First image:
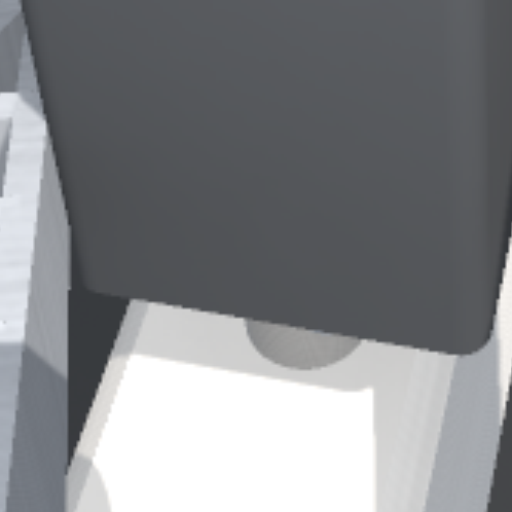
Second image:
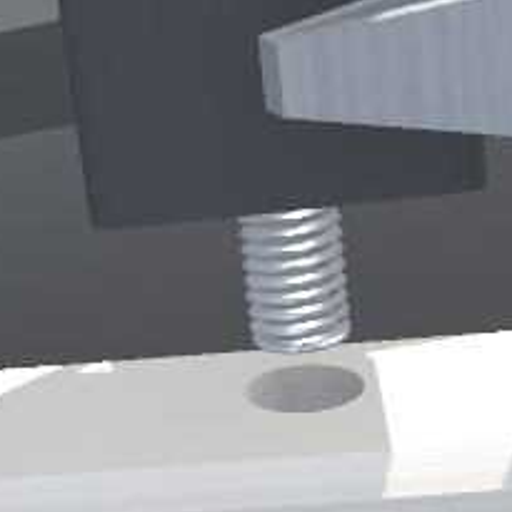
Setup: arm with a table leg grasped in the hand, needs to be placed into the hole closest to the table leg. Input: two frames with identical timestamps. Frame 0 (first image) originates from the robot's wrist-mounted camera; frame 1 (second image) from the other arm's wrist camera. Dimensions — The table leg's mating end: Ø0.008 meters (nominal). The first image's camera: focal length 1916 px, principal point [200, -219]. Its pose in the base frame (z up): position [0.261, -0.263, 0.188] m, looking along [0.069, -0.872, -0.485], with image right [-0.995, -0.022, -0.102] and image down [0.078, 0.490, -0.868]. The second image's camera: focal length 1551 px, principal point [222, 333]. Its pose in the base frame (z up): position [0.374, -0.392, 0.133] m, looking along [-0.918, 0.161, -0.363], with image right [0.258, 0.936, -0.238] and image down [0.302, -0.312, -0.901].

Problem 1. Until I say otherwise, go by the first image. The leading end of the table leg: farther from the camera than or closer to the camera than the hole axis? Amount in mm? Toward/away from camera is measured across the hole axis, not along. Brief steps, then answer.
The first image: leading end at [332, 292], hole at [307, 315]
The second image: leading end at [301, 337], hole at [304, 387]
Let g be the gap along the axis, d the offset away from the first image's camera, and s the offset to the right in the first image
s ≈ 2.1 mm
In the first image it looks 1.3 mm out along the axis: 0.6 g + 0.8 d - 0.01 s = 1.3
In the second image it looks 4.0 mm out along the axis: 0.92 g - 0.15 d + 0.37 s = 4.0
Solving: g = 3.4 mm, d = -0.9 mm
Answer: 0.9 mm closer
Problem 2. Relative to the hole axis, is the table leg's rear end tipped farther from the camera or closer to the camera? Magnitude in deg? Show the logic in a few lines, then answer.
If it were straight, the table leg would be seen about 37° from end-on
It's seen about 38° from end-on
Its rear end leans 38 - 37 = 1° farther from the camera, so its leading end points closer to the camera
Answer: 1° farther
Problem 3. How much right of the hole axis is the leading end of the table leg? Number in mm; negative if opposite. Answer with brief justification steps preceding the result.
Leading end at [332, 292], hole at [307, 315]
Gap along the axis ≈ 3.4 mm
Pushed straight in, it lands at [337, 321]
Its miss has a component of 28.3 px right
Scale that way ≈ 13.5 px/mm
Offset = 28.3 / 13.5 = 2.1 mm
Answer: 2.1
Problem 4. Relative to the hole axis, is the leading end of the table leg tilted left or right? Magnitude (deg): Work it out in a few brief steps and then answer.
Leading end at [332, 292]
20 mm back along its center line: [315, 101]
If it were straight, that would be at [304, 106]
The difference has a component of 11.1 px right
At about 15.03 px/mm, that's 11.1 / 15.03 = 0.7 mm
Its rear end leans asin(0.7 / 20) = 2° that way, so its leading end points left
Answer: 2° left
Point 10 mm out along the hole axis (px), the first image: [293, 229]
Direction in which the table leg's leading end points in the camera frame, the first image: [0.10, 0.80, 0.60]
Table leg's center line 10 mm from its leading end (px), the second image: [289, 215]
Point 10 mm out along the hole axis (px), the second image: [296, 267]
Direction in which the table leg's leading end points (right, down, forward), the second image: [0.11, 0.94, 0.34]
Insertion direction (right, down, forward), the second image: [0.09, 0.93, 0.36]
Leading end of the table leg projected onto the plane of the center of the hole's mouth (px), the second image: [304, 376]
